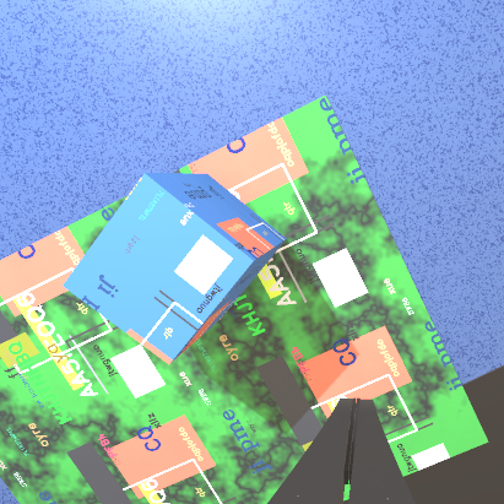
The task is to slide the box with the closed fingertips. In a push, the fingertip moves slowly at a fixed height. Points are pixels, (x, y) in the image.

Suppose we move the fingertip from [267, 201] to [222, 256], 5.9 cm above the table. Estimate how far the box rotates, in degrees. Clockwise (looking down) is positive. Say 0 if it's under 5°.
13
